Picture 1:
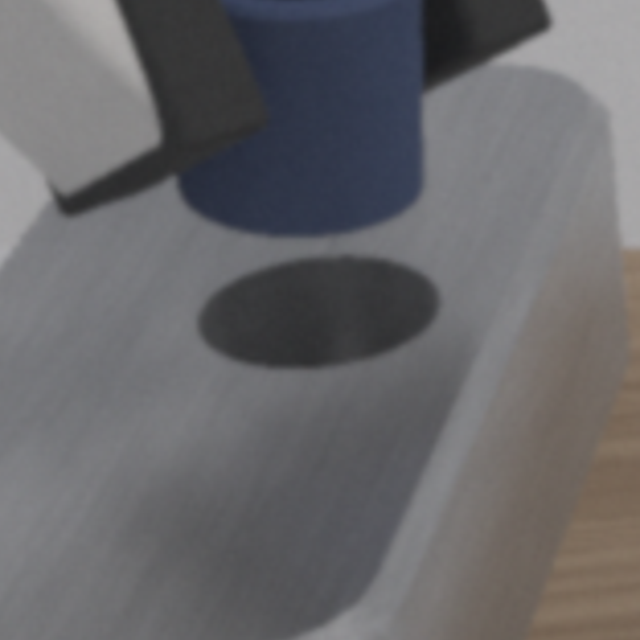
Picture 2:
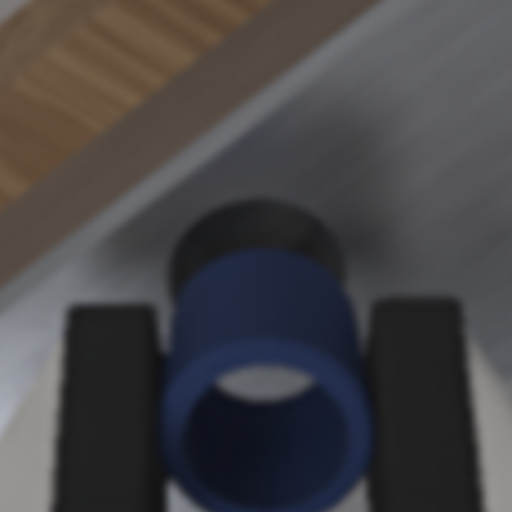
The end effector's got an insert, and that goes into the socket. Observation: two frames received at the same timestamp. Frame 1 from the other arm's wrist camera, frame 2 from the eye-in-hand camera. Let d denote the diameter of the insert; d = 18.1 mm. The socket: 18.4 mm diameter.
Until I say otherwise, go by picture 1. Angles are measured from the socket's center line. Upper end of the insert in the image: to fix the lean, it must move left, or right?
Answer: left

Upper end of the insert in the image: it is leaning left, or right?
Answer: right

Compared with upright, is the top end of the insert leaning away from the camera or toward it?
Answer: toward

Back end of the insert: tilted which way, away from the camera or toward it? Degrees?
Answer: Toward the camera, 2°
